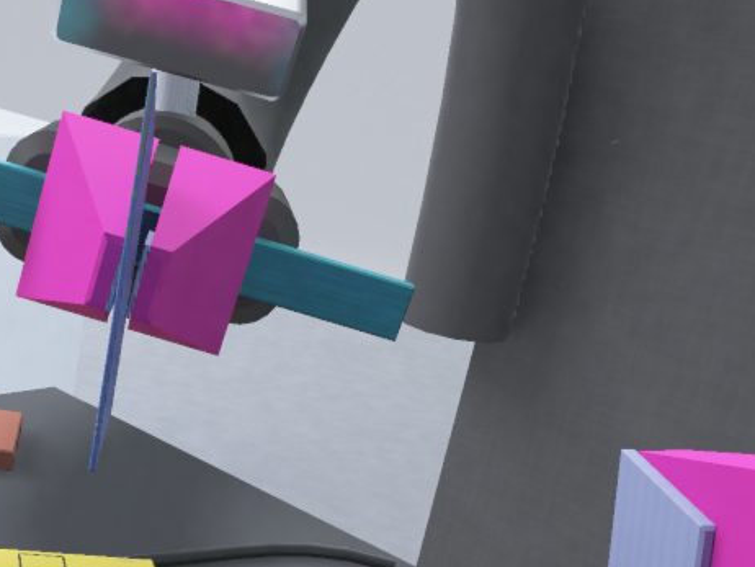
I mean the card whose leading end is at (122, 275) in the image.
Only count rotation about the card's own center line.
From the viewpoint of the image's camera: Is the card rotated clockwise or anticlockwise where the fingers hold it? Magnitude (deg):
7° anticlockwise

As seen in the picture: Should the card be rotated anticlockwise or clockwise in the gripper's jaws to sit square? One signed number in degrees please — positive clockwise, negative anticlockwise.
7

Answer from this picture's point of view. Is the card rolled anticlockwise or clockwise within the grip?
Anticlockwise

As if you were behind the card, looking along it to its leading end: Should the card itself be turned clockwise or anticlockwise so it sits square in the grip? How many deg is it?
7° anticlockwise
